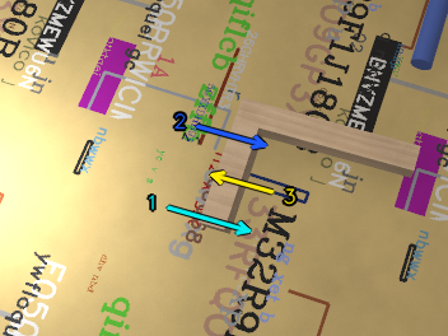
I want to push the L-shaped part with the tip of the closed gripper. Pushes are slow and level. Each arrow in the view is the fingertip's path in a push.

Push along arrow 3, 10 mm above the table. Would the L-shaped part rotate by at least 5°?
Yes.
